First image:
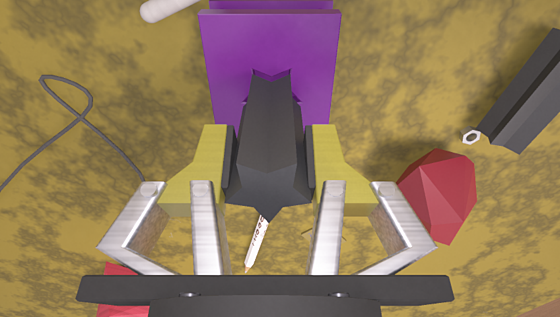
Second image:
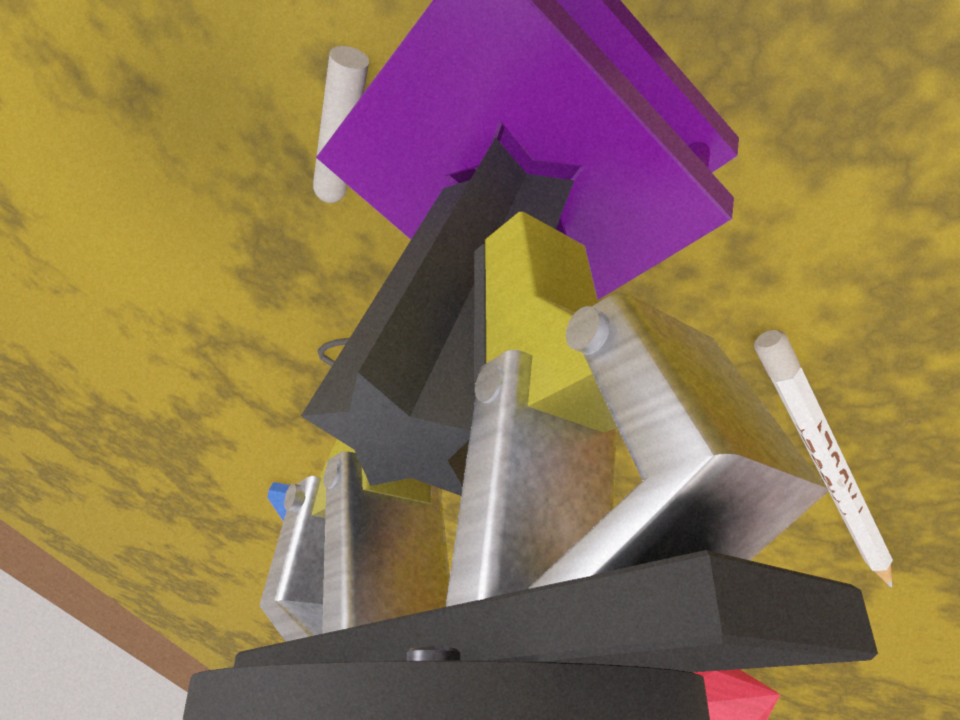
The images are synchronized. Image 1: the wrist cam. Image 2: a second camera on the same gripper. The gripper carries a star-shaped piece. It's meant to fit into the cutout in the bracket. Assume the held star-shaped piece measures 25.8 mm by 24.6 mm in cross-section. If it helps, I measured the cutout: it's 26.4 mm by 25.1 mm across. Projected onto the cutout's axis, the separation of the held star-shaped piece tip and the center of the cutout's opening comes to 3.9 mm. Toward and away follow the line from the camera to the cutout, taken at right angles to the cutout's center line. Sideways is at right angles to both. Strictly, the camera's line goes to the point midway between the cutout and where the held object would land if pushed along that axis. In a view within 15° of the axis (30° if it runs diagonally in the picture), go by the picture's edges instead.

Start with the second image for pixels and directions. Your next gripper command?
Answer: It's lined up and straight, so slide it straight in.
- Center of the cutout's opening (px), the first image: [271, 93]
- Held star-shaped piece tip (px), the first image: [271, 97]
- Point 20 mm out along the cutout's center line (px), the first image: [270, 116]
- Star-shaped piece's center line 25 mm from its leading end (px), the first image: [270, 129]
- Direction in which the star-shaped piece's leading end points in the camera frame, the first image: [0.00, -0.63, 0.78]
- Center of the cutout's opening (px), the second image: [516, 192]
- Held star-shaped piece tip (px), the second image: [510, 203]
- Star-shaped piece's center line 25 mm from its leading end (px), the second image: [470, 286]
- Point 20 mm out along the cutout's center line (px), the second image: [486, 254]
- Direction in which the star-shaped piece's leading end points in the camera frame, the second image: [0.29, -0.70, 0.66]
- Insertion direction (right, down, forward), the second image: [0.30, -0.70, 0.65]
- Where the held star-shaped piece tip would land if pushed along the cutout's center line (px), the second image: [516, 192]
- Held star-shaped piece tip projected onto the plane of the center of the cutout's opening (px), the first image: [271, 93]

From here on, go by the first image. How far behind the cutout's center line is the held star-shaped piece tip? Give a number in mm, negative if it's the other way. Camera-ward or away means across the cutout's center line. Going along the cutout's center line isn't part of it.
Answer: 0.0
